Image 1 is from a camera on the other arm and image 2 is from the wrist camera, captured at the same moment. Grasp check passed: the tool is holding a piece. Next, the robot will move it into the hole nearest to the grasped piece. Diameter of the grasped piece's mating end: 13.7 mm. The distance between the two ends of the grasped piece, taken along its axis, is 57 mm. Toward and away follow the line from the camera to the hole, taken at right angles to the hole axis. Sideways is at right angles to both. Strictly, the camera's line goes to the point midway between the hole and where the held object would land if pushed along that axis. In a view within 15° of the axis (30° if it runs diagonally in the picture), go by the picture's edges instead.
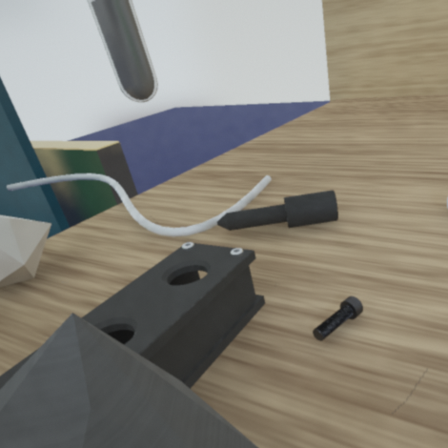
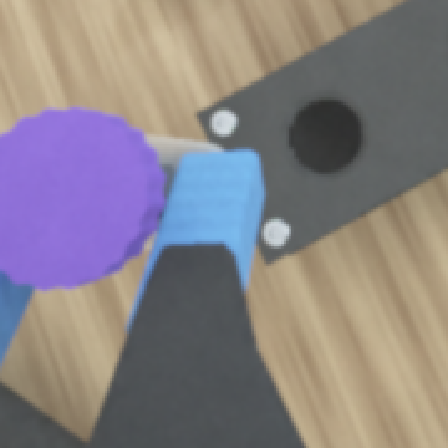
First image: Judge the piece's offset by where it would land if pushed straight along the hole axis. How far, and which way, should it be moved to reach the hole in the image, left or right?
4 mm left
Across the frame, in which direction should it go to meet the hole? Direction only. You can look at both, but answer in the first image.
left
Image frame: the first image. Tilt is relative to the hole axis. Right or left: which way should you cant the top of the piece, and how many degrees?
Right, 3 degrees
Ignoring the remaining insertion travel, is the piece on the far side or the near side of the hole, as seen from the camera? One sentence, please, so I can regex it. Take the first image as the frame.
It is on the far side.
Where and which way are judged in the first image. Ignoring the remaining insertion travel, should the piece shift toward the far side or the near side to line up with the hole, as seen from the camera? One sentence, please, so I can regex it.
It should shift toward the near side.
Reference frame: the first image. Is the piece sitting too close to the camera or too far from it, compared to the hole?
Too far
